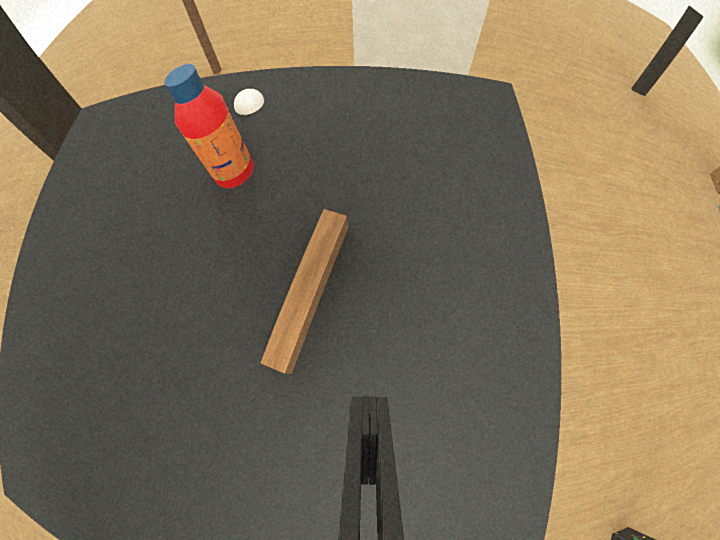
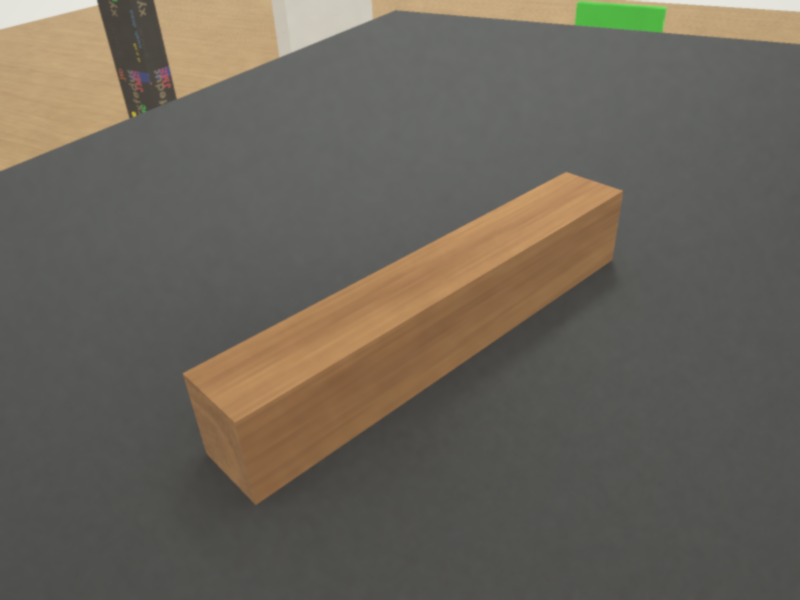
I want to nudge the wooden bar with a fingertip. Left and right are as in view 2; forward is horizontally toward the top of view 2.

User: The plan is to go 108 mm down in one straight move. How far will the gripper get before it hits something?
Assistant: All the way
